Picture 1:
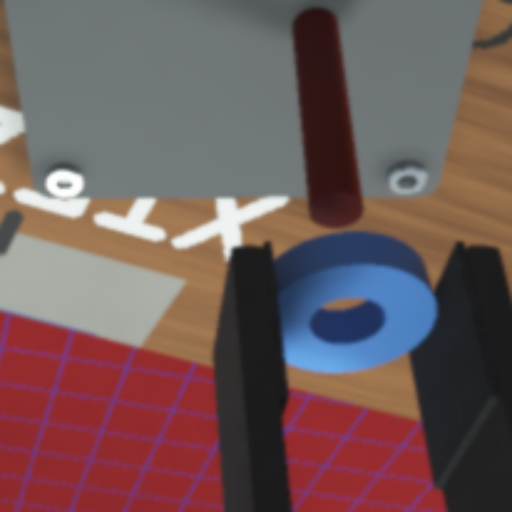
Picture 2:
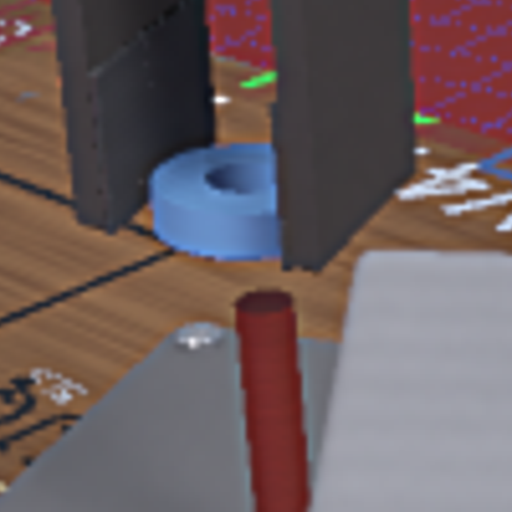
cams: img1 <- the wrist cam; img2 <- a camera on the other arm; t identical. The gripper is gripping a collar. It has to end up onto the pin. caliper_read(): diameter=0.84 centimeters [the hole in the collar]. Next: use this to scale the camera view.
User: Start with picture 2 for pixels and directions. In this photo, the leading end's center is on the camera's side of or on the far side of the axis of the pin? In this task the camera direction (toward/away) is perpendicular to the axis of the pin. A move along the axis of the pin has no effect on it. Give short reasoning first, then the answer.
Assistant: Picture 2: leading end at (246, 224), pin at (264, 301)
Picture 1: leading end at (340, 286), pin at (336, 210)
Let g be the gap along the axis, d the offset away from picture 2's camera, and s the offset to the right in picture 2
s ≈ -1.1 mm
In picture 2 it looks 8.0 mm out along the axis: 0.91 g + 0.41 d = 8.0
In picture 1 it looks 8.6 mm out along the axis: 0.74 g - 0.64 d - 0.19 s = 8.6
Solving: g = 9.7 mm, d = -1.9 mm
=> Camera's side
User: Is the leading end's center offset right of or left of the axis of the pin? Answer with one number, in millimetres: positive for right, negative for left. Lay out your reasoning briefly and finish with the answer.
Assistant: Leading end at (246, 224), pin at (264, 301)
Gap along the axis ≈ 9.7 mm
Pushed straight on, it lands at (254, 310)
Its miss has a component of 10.4 px left
Scale that way ≈ 9.61 px/mm
Offset = 10.4 / 9.61 = 1.1 mm
=> -1.1
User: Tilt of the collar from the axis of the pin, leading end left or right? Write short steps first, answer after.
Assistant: Leading end at (246, 224)
10 mm back along its center line: (245, 132)
If it were straight, that would be at (239, 132)
The difference has a component of 6.1 px right
At about 9.9 px/mm, that's 6.1 / 9.9 = 0.6 mm
Its rear end leans asin(0.6 / 10) = 3° that way, so its leading end points left
=> Left
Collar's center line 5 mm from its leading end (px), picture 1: (347, 321)
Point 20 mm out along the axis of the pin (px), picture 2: (248, 122)
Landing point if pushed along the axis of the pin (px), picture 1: (333, 223)
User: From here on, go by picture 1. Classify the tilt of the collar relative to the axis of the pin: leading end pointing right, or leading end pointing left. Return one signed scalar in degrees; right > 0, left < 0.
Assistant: -4
